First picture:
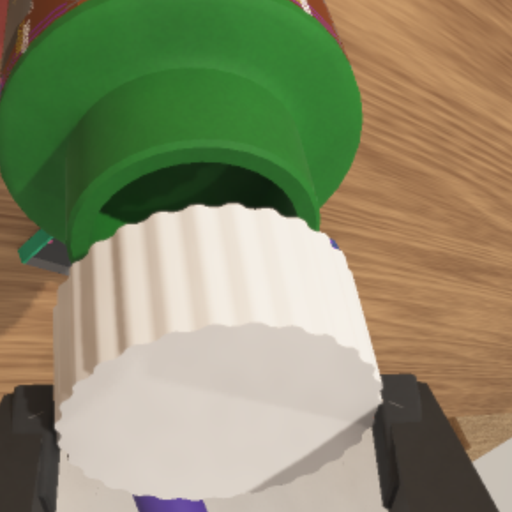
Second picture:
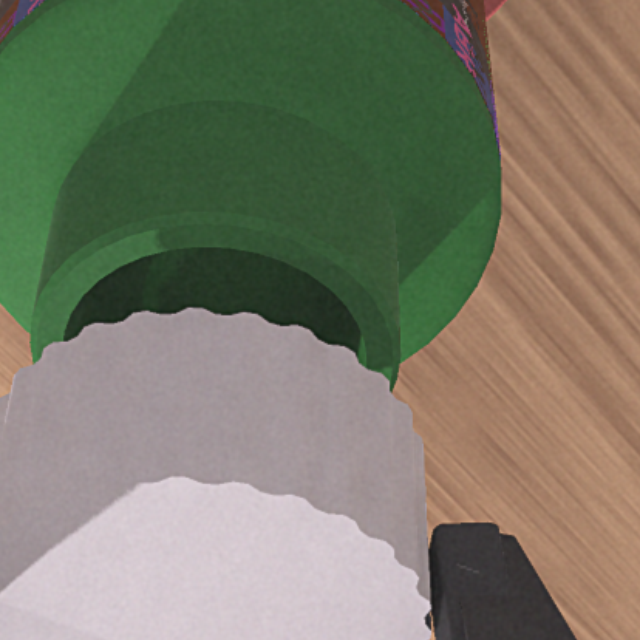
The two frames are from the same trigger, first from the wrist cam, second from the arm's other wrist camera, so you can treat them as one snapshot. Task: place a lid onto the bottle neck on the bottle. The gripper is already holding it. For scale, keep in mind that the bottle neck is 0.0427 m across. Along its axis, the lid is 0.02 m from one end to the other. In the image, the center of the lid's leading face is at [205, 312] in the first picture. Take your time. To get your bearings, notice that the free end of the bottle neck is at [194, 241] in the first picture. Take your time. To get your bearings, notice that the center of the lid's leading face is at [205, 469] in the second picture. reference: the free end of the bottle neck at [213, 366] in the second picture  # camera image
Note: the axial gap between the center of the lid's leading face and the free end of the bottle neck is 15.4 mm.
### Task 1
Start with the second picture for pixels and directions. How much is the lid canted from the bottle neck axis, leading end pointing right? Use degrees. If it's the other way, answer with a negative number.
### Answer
0

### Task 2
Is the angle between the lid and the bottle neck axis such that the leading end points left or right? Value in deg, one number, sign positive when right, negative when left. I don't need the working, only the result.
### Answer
0
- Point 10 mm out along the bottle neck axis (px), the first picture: [201, 286]
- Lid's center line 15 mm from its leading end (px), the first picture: [216, 393]
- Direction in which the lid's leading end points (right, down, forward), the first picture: [-0.12, -0.84, 0.52]
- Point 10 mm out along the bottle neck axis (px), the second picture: [208, 431]
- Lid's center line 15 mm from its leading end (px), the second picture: [196, 582]
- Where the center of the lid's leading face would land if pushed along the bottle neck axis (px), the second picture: [213, 366]
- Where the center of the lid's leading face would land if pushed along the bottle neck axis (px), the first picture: [194, 240]
